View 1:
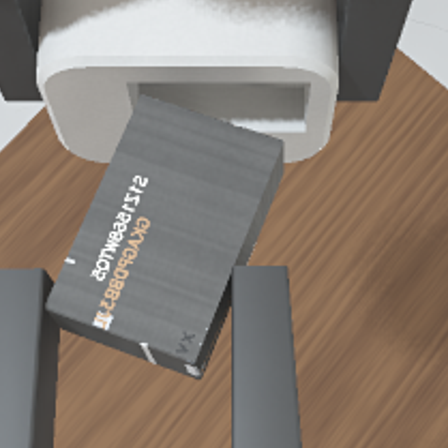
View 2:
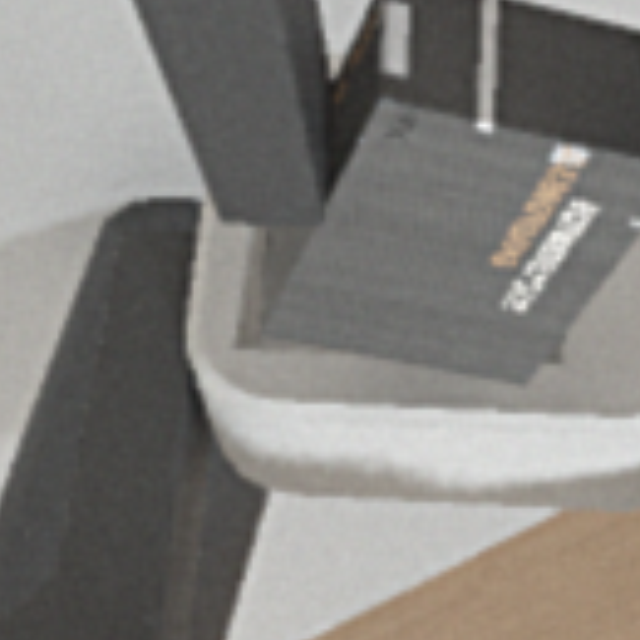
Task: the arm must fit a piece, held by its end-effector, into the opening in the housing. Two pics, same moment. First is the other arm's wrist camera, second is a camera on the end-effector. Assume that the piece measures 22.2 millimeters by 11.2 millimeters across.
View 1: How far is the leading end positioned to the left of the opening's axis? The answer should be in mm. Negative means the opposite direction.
0.8
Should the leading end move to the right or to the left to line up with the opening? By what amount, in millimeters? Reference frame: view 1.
right, 0.8 mm
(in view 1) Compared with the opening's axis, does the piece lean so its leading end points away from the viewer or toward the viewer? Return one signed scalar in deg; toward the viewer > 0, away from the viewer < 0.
1
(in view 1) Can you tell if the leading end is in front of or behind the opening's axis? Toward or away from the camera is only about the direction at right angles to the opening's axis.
in front
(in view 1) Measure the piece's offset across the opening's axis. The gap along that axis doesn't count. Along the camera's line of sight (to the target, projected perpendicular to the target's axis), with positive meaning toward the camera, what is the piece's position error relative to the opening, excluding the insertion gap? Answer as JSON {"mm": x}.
{"mm": 7.6}
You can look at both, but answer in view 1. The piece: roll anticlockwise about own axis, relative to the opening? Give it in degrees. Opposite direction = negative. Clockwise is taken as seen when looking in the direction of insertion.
2
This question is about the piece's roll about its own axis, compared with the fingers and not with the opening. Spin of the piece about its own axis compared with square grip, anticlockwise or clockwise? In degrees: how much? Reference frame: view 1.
0°
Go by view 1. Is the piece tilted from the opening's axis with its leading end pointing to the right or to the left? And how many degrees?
right, 21°
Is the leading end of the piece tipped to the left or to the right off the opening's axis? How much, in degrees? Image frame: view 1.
right, 21°
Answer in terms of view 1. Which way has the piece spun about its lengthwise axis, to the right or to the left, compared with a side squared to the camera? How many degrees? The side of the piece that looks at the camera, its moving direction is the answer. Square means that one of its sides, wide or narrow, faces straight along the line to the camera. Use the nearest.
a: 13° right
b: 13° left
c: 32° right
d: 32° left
b
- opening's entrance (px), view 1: x=219, y=108
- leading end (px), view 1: x=214, y=133
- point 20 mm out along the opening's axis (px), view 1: x=219, y=226
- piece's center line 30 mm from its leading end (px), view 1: x=137, y=315
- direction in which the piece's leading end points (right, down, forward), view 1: [0.36, -0.89, 0.28]
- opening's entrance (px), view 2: x=406, y=270
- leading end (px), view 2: x=397, y=302
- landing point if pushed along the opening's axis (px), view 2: x=405, y=349
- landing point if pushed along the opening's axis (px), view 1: x=215, y=84
